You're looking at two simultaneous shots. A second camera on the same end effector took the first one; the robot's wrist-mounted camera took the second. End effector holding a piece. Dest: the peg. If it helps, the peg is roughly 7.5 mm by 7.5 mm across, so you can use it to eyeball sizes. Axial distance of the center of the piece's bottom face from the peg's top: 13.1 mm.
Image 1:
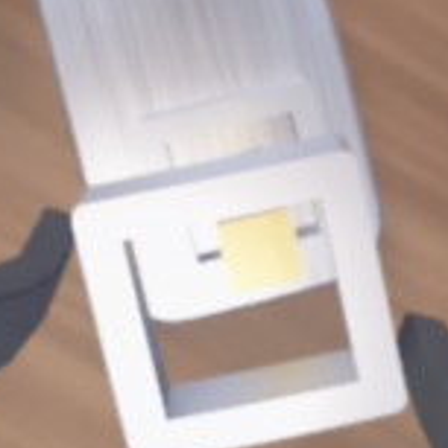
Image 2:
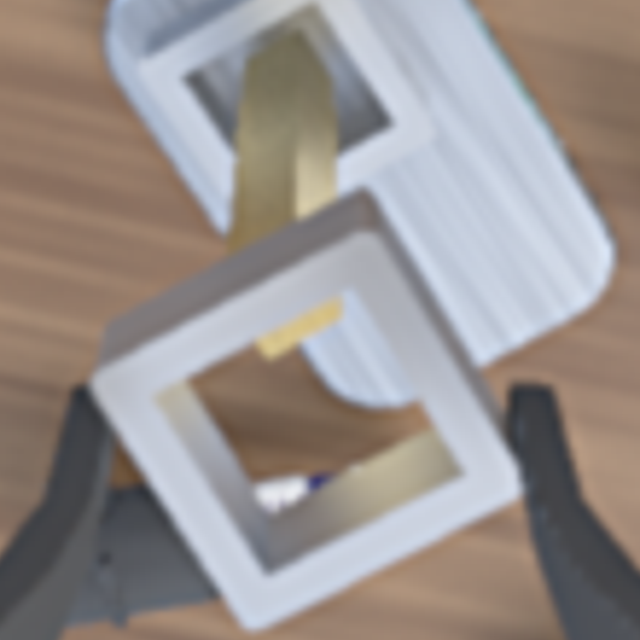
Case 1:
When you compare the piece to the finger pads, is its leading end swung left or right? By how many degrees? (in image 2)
0°

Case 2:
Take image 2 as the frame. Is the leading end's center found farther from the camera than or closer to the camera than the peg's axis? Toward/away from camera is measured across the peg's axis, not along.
Closer

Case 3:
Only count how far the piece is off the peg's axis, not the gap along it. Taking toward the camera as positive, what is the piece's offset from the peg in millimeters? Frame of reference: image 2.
1.0 mm

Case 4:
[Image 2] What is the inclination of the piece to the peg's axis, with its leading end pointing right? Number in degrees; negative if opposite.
0

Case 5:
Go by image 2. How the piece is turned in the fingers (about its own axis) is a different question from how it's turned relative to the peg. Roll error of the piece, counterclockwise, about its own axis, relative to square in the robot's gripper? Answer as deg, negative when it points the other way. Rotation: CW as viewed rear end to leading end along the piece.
+30

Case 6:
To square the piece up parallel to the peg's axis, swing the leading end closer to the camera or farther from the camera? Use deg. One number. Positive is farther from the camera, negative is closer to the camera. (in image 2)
-4

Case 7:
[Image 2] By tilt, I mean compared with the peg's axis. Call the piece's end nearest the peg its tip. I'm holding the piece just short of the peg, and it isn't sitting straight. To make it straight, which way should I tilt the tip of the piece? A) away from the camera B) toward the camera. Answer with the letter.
B

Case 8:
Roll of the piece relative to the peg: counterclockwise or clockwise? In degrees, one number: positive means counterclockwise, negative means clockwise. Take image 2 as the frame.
-2

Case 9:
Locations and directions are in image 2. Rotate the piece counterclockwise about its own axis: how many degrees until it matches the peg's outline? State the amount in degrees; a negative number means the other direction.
+2
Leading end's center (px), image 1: (240, 283)
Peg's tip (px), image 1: (261, 253)
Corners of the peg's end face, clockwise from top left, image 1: (215, 227), (288, 208), (306, 278), (234, 297)
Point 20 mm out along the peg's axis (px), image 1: (273, 296)
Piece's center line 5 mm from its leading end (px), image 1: (241, 299)
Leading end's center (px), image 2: (309, 378)
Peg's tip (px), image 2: (282, 305)
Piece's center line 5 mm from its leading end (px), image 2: (309, 409)
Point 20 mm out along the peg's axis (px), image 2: (278, 439)
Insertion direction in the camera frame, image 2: [0.00, -0.27, 0.96]
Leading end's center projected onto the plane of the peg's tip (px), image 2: (309, 295)
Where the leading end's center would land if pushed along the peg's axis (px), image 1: (236, 255)
